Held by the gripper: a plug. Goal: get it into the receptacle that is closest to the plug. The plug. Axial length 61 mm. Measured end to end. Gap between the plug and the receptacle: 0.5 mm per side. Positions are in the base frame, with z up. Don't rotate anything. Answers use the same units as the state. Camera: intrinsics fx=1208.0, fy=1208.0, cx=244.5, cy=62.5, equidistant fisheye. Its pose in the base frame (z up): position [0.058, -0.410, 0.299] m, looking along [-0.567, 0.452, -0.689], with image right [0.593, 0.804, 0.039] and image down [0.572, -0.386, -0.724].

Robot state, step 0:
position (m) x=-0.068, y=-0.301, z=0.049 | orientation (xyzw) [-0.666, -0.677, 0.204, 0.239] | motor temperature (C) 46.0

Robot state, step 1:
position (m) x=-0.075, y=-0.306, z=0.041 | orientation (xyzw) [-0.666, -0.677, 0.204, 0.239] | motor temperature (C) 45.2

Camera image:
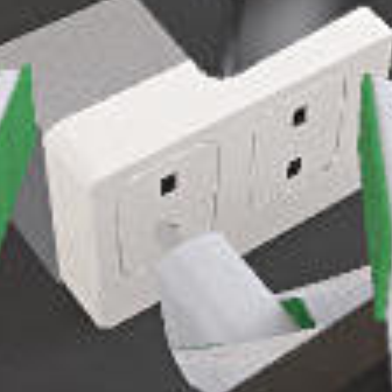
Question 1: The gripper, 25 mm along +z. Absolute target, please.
x=-0.075, y=-0.306, z=0.066
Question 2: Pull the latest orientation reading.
[-0.666, -0.677, 0.204, 0.239]
